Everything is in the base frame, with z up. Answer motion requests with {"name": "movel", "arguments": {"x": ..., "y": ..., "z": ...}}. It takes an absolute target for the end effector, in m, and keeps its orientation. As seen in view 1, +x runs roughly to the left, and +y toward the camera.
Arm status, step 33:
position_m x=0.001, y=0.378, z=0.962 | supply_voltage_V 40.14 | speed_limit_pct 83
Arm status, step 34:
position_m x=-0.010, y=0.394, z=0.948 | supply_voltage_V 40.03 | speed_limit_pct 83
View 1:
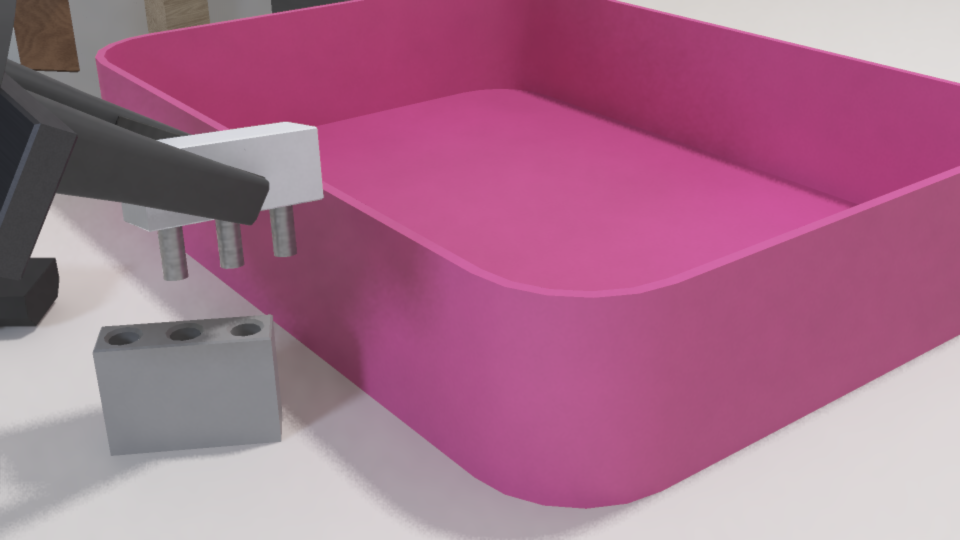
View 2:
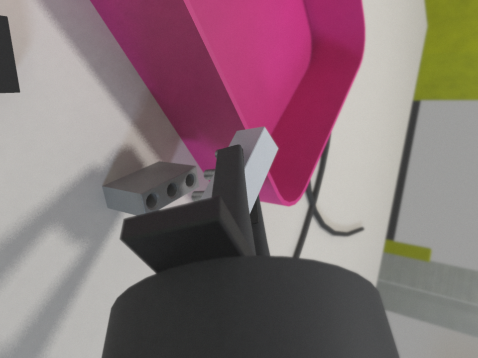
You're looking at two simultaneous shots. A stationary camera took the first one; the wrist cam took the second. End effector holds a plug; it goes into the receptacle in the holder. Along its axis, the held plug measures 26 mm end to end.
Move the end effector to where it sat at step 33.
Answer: {"name": "movel", "arguments": {"x": 0.001, "y": 0.378, "z": 0.962}}
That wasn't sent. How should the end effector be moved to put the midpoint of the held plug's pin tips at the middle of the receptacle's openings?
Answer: {"name": "movel", "arguments": {"x": 0.000, "y": 0.399, "z": 0.936}}
